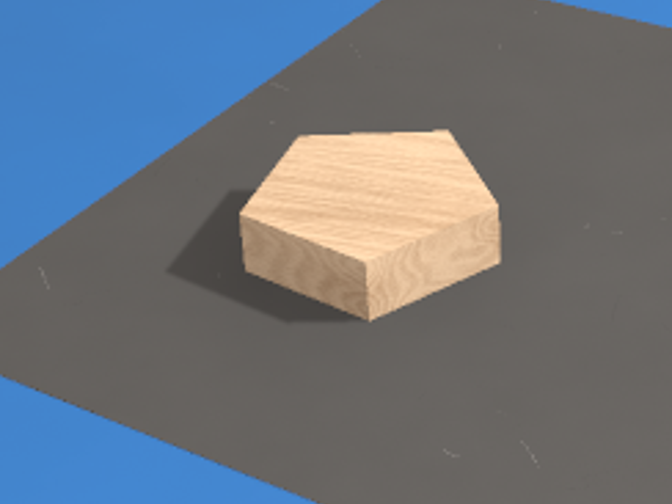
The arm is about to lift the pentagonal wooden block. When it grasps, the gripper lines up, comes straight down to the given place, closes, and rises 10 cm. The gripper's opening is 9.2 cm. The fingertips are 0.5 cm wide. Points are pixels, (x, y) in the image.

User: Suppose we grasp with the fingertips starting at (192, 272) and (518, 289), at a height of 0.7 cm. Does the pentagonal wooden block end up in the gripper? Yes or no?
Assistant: No
